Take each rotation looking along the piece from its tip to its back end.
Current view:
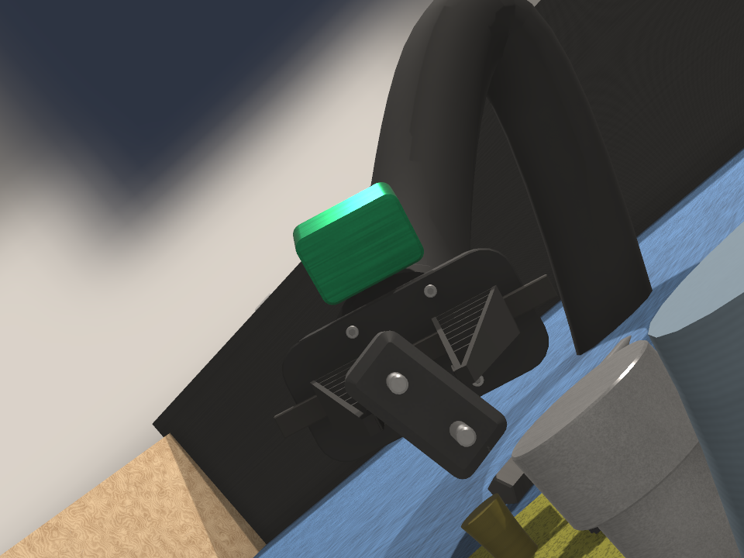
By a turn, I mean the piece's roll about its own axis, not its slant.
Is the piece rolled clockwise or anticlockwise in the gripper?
Anticlockwise
